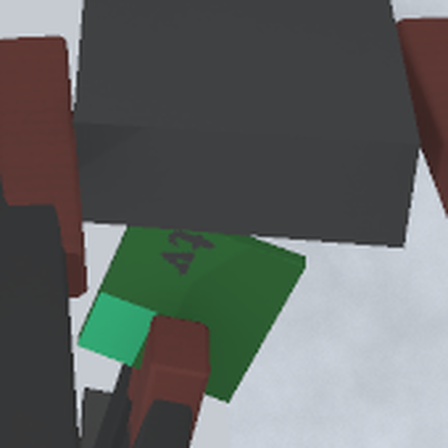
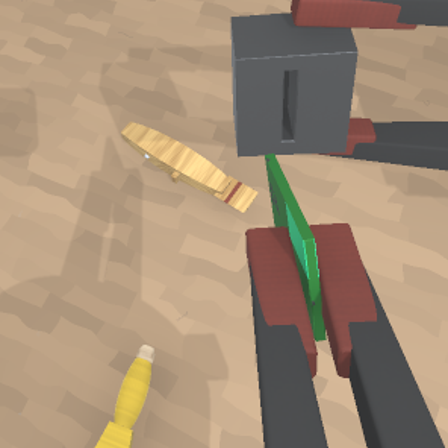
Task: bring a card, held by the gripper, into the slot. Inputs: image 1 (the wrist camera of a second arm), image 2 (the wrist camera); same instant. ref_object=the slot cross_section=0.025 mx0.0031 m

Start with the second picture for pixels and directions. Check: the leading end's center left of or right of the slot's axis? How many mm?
7 mm left

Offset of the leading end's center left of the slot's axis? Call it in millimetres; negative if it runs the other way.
7

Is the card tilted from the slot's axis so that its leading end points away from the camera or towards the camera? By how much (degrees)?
17° away

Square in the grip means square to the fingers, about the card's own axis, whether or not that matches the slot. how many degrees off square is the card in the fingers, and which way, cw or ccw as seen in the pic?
5° ccw

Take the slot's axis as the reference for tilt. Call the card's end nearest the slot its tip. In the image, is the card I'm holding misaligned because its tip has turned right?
No

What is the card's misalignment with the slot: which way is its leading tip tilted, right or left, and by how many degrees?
Left, 9 degrees

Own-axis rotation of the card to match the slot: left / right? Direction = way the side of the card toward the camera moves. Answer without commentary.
right

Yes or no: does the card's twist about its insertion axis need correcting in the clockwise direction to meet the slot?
Yes
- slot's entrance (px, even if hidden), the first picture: (228, 128)
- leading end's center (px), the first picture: (222, 230)
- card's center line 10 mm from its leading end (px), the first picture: (199, 276)
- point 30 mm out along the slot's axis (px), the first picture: (224, 275)
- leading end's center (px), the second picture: (275, 199)
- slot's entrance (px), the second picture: (289, 107)
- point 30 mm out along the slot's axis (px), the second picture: (306, 200)
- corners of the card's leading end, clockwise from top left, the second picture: (264, 154), (273, 152), (285, 241), (276, 242)
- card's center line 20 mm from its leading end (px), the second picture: (298, 252)
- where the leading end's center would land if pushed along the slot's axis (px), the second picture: (262, 109)
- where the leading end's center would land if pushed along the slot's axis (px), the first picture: (226, 86)

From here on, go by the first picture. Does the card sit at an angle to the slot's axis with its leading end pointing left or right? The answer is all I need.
right
